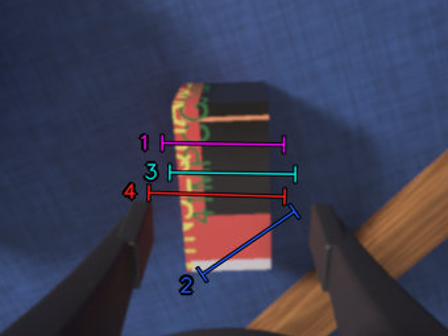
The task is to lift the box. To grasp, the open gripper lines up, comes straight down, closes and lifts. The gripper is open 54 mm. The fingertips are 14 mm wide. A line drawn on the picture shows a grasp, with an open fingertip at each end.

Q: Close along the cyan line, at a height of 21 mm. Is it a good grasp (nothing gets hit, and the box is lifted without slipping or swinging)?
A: Yes
